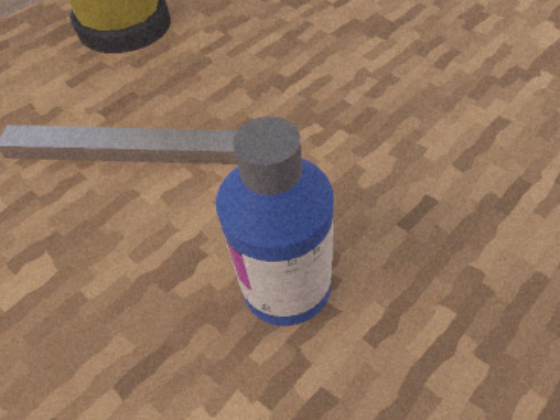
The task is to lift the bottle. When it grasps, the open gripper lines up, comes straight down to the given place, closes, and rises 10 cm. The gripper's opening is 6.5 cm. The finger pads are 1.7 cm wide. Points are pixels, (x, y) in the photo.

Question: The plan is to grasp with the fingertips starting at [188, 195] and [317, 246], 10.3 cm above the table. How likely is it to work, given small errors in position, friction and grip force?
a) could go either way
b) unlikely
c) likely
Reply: b
